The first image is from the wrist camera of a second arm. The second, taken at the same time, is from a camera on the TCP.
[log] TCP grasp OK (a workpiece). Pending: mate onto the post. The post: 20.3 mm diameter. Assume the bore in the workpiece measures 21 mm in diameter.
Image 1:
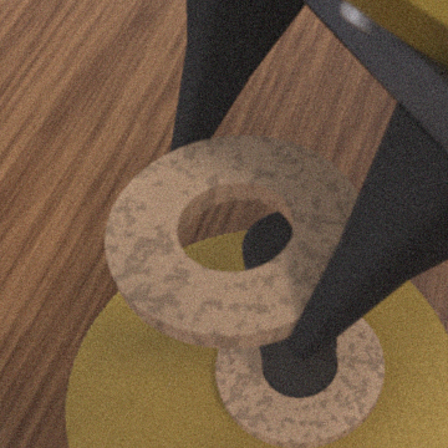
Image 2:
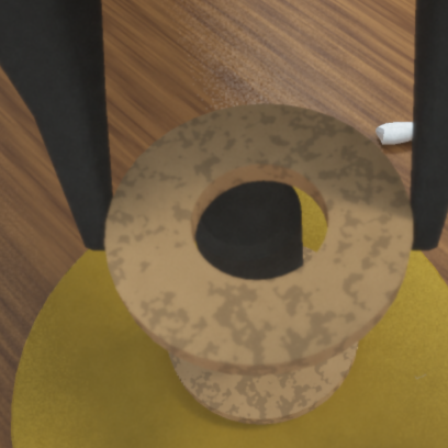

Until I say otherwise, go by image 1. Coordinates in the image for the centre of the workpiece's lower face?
(238, 242)
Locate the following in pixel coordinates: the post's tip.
(289, 239)
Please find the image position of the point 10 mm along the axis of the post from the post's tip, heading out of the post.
(286, 205)
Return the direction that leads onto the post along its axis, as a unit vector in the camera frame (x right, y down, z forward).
[0.03, 0.48, 0.87]
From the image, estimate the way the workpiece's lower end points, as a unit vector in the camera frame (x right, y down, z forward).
[0.02, 0.49, 0.87]
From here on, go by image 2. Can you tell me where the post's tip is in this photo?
(245, 206)
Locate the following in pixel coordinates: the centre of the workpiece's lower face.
(261, 234)
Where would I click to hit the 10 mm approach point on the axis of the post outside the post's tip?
(240, 174)
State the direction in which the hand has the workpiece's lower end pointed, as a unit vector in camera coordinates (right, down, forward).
[0.00, 0.54, 0.84]
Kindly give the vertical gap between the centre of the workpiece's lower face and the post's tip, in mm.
10.9 mm
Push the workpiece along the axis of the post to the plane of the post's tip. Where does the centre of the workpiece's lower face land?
(265, 266)
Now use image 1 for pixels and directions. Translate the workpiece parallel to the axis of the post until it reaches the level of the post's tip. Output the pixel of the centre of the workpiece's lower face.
(245, 277)
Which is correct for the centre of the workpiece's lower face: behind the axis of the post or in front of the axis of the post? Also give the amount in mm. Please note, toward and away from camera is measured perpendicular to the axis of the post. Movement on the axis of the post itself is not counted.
In front, 8.3 mm
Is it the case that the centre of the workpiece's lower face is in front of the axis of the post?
Yes
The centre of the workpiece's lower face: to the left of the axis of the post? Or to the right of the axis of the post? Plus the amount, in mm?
Left, 10.0 mm
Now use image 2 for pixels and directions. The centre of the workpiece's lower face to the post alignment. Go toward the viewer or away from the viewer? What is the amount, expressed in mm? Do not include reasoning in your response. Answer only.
Away, 12.8 mm
